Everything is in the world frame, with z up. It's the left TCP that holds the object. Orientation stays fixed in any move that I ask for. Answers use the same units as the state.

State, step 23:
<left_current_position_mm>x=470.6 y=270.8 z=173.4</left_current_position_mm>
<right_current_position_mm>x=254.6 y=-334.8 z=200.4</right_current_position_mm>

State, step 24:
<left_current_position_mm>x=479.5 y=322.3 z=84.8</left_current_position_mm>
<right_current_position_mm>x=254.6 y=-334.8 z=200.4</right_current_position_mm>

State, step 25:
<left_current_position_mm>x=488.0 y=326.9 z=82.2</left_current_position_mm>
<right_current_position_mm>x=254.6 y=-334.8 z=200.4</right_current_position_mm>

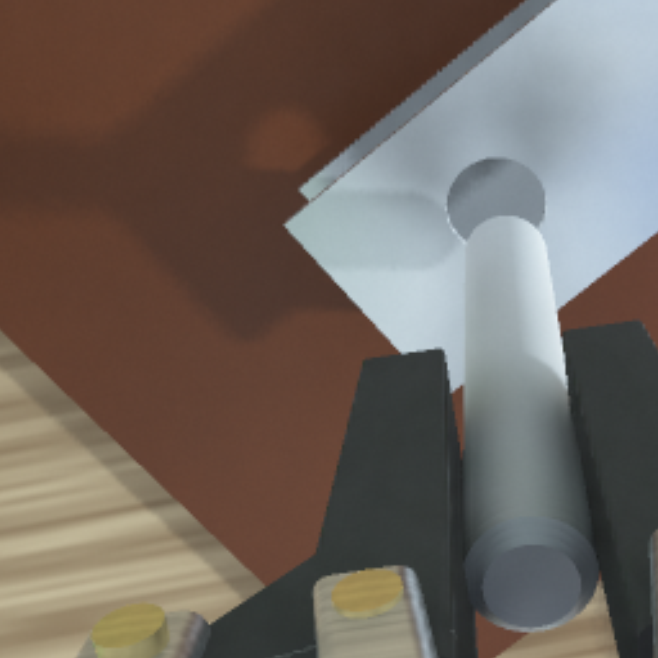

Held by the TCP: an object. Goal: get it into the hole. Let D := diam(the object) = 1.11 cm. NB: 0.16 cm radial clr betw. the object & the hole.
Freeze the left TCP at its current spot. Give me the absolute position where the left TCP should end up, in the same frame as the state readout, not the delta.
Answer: x=488.0 y=326.9 z=82.2
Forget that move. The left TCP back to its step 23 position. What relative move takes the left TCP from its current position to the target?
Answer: x=-17.4 y=-56.1 z=91.2
